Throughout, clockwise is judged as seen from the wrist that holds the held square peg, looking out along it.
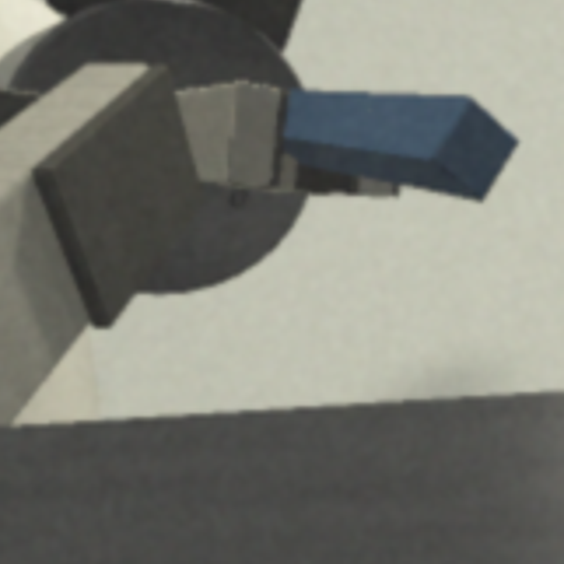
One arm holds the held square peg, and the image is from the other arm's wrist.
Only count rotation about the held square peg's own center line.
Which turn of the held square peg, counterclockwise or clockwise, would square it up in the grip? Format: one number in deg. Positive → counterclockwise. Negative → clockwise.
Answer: -28
